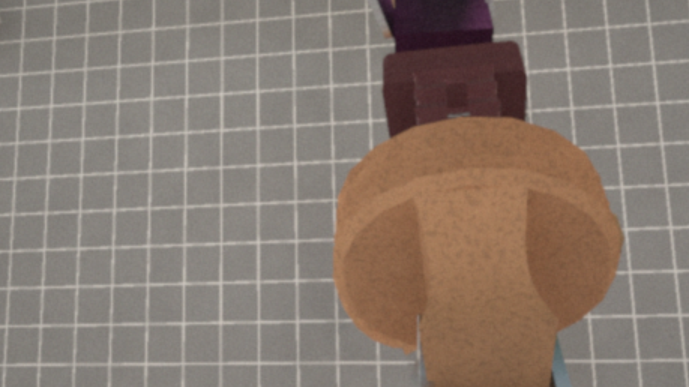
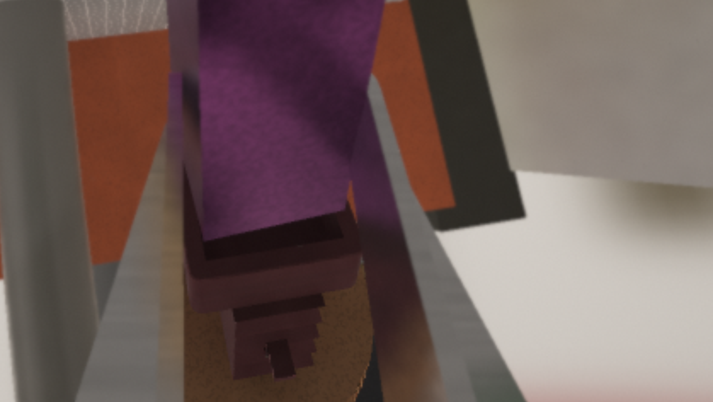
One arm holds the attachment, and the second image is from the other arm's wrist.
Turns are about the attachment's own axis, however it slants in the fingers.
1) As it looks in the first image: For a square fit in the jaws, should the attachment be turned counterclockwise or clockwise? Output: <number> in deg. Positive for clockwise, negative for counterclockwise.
+6
